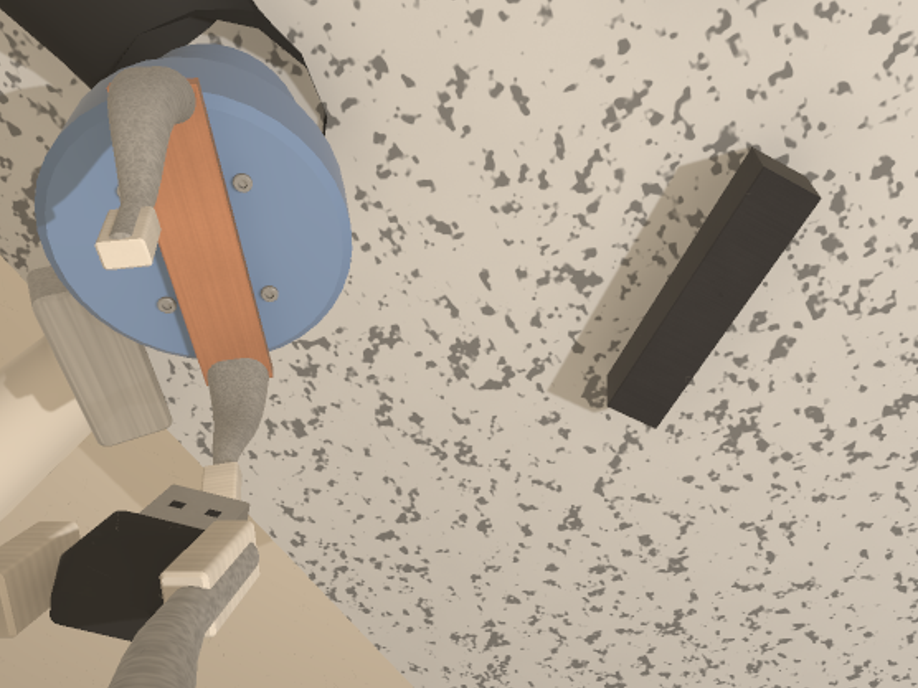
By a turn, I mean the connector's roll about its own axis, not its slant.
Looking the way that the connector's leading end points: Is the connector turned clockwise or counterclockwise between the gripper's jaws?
clockwise
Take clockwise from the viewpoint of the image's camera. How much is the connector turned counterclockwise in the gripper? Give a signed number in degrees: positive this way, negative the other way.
-15
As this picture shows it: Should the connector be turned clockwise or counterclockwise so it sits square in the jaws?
counterclockwise
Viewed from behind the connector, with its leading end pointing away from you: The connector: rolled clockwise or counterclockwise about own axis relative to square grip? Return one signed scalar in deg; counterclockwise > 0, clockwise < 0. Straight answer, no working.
-15
